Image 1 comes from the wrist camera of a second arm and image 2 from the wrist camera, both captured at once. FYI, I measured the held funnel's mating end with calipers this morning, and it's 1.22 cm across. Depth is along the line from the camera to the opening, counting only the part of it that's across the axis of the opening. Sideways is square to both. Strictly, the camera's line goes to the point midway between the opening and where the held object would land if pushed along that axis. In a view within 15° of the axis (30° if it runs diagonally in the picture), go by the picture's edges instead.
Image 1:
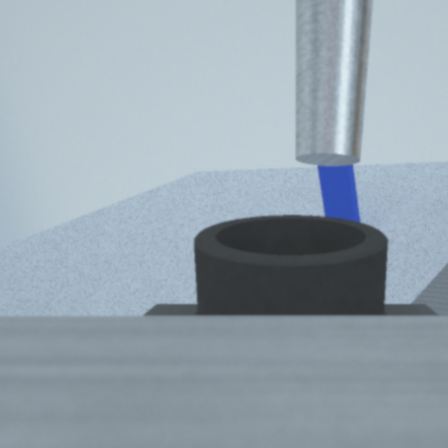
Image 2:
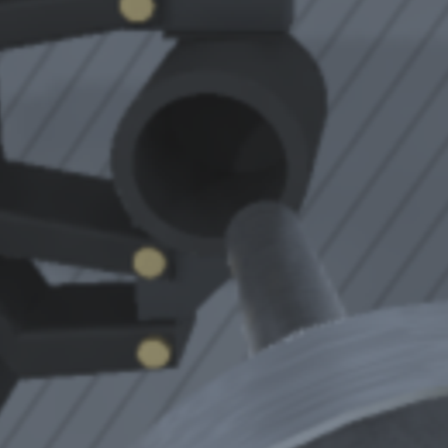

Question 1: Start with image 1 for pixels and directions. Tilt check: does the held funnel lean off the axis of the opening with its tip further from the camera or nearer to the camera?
nearer

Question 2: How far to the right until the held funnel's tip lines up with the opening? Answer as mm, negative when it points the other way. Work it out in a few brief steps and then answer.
Tip at (327,160), opening at (290,234)
Gap along the axis ≈ 9.3 mm
Pushed straight in, it lands at (326,221)
Its miss has a component of 35.2 px to the right
Scale that way ≈ 6.75 px/mm
Offset = 35.2 / 6.75 = 5.2 mm
Answer: -5.2

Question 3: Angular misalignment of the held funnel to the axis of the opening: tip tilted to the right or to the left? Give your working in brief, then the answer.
Tip at (327,160)
20 mm back along its center line: (333,25)
If it were straight, that would be at (330,13)
The difference has a component of 4.1 px to the right
At about 6.95 px/mm, that's 4.1 / 6.95 = 0.6 mm
Its tail end leans asin(0.6 / 20) = 2° that way, so its tip points to the left
Answer: left

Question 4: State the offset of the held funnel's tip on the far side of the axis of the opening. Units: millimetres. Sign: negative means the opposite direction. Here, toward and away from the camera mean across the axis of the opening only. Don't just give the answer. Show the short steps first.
Image 1: tip at (327,160), opening at (290,234)
Image 2: tip at (263,235), opening at (210,166)
Let g be the gap along the axis, d the offset away from image 1's camera, and s the offset to the right in image 1
s ≈ 5.2 mm
In image 1 it looks 11.1 mm out along the axis: 0.97 g + 0.24 d - 0.01 s = 11.1
In image 2 it looks 10.0 mm across the axis (right is positive): 0.92 d + 0.4 s = 10.0
Solving: g = 9.4 mm, d = 8.6 mm
Answer: +8.6
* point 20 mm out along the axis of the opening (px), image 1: (290,84)
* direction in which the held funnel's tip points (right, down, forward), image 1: [-0.04, 1.00, 0.02]
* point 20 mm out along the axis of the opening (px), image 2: (178,232)
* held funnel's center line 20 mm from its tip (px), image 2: (292,317)
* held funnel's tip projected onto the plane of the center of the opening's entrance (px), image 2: (273,205)

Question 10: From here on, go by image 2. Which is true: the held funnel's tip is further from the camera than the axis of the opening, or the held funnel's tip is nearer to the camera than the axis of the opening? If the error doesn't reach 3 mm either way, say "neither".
neither

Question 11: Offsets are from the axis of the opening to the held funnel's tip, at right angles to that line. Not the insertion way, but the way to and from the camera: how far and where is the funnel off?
2.0 mm too far from the camera
